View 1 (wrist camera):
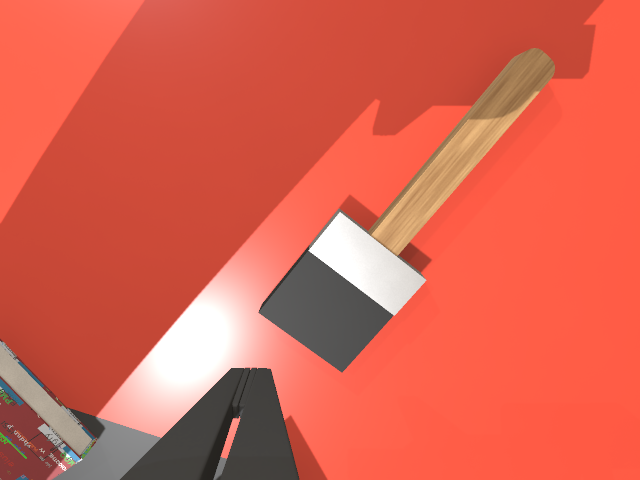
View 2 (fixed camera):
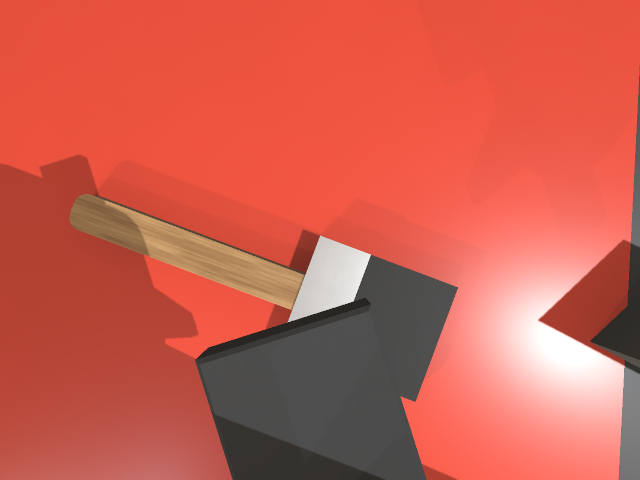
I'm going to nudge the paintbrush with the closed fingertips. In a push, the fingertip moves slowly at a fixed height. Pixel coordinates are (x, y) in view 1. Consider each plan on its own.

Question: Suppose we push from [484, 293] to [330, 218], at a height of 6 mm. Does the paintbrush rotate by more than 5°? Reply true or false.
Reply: true

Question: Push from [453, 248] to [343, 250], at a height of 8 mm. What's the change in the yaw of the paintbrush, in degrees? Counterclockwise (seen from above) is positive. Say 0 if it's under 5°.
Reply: 0

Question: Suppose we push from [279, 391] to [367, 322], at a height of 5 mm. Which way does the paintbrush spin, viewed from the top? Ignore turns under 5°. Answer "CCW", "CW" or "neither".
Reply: CCW

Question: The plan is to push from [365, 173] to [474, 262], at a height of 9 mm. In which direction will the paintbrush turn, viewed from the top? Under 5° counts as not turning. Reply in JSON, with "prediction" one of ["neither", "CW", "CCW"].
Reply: {"prediction": "CW"}

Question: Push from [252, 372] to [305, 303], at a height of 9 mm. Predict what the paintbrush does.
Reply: It slides along with almost no turn.

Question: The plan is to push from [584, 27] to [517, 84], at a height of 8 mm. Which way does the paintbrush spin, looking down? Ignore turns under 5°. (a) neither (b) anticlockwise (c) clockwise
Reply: a

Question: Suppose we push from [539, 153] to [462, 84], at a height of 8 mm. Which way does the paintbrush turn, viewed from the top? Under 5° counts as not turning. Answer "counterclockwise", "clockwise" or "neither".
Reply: counterclockwise

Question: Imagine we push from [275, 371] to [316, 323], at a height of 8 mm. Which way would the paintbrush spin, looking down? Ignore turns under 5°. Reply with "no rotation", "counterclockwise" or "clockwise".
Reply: no rotation

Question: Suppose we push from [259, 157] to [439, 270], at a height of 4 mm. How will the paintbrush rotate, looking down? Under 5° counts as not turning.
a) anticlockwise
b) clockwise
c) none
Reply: b

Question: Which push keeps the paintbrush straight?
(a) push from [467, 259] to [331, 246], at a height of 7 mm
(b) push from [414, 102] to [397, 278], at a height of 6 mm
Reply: (a)
